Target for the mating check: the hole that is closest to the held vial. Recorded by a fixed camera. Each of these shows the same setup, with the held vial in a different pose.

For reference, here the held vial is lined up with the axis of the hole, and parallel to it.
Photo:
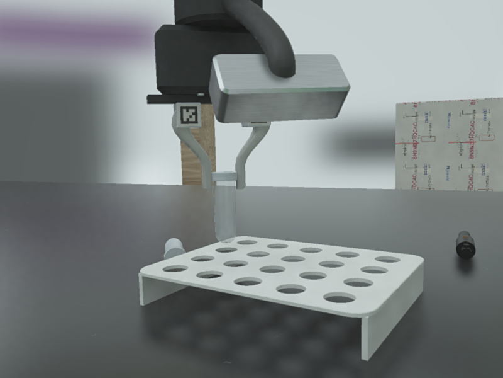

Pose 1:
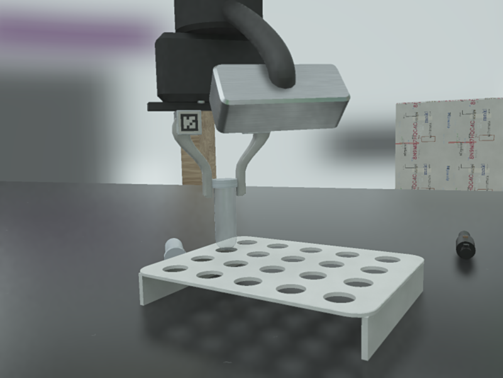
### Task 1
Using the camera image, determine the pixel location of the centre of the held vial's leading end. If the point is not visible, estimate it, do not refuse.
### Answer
[226, 249]
